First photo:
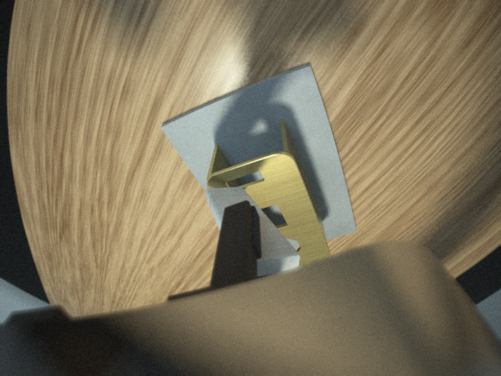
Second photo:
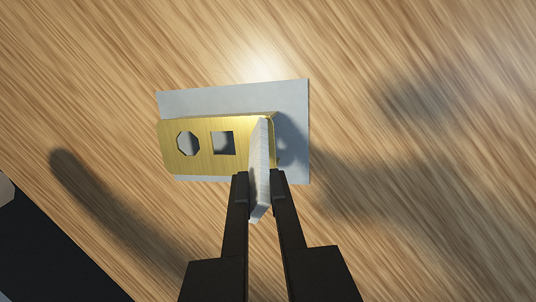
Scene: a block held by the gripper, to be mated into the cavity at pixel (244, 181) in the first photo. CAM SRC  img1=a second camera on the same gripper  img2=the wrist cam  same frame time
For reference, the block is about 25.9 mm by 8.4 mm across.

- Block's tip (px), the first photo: (224, 193)
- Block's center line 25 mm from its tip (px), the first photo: (233, 207)
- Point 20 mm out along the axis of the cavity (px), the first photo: (243, 201)
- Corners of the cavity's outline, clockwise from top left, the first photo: (224, 182), (260, 170), (265, 180), (230, 191)
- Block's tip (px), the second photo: (258, 128)
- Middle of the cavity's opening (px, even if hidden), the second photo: (261, 142)
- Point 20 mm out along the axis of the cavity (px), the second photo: (256, 148)
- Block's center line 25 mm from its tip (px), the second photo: (258, 145)
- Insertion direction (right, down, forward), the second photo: [0.22, -0.30, 0.93]
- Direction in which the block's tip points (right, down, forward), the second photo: [-0.03, -0.68, 0.73]
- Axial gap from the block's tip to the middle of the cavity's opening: 5.1 mm
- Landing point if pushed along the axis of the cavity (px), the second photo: (259, 127)
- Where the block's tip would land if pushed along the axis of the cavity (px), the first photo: (225, 188)
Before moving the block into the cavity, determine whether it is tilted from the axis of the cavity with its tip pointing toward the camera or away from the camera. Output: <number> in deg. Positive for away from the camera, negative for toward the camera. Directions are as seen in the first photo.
24
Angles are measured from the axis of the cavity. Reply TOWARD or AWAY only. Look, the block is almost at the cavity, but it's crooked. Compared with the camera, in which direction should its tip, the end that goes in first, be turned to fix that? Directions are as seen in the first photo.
TOWARD
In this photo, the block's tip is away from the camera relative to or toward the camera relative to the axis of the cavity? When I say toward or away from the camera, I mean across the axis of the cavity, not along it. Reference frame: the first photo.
Away
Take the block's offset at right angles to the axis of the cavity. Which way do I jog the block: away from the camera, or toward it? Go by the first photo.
toward
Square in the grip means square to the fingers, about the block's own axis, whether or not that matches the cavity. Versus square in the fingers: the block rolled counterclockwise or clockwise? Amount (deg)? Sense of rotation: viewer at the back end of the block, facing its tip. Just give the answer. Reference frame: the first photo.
Clockwise, 24°
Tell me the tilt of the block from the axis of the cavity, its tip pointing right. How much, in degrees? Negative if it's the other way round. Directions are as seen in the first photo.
-16
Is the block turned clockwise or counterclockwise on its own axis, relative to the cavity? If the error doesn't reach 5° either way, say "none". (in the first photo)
Clockwise
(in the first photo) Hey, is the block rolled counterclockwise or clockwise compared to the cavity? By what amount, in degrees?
Clockwise, 30°
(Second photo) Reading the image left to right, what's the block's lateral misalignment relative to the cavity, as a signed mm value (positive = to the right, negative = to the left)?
-1.5 mm
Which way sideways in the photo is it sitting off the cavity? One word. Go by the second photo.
left
